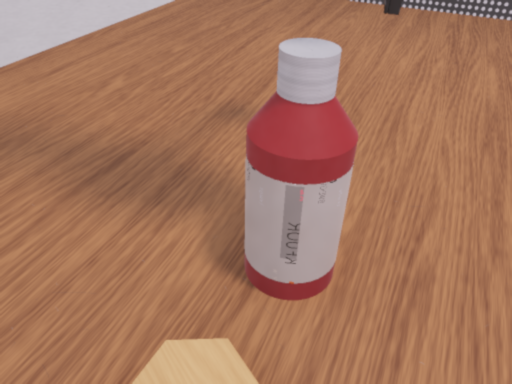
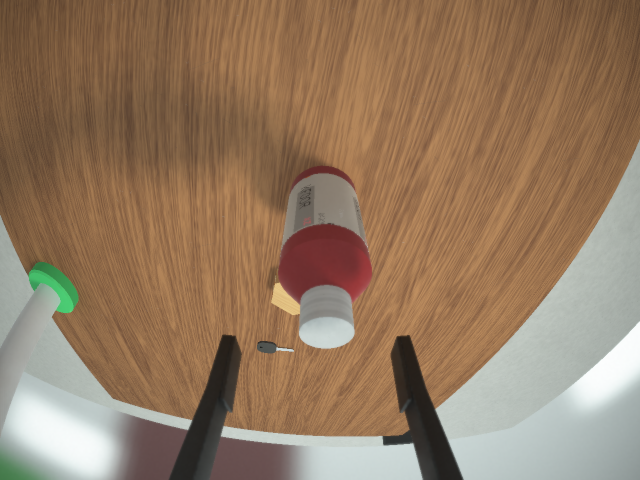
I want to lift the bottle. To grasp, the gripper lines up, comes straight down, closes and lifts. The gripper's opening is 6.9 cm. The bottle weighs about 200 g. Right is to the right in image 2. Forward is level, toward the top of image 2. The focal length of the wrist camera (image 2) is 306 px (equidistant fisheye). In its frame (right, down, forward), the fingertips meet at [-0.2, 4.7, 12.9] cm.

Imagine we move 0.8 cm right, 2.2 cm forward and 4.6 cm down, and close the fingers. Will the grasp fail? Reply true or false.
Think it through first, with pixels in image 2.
Open fingertips: [262, 243] and [398, 243]
Their height above the table: 11.0 cm
Way in: clear.
Between the pads: nothing. They close 0.7 cm to the side of it.
Answer: true

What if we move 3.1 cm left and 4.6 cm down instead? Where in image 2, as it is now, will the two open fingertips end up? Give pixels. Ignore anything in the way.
[201, 273] and [322, 275]

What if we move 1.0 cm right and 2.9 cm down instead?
[267, 298] and [402, 297]

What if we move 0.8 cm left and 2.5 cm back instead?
[234, 370] and [369, 372]

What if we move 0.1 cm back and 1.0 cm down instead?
[242, 329] and [389, 329]

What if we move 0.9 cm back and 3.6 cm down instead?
[253, 299] and [379, 300]

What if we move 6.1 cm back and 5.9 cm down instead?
[269, 322] and [364, 323]

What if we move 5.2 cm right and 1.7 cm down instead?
[351, 316] and [479, 309]
